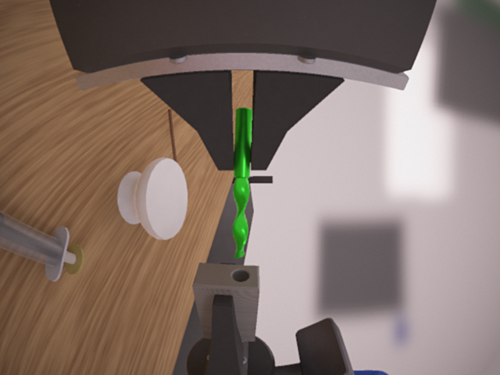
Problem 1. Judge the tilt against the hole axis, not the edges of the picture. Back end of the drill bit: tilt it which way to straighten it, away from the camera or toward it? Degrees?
Toward the camera, 14°
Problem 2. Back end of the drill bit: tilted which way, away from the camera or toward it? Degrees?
Away from the camera, 14°
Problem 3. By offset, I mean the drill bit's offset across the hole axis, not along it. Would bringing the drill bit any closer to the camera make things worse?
No
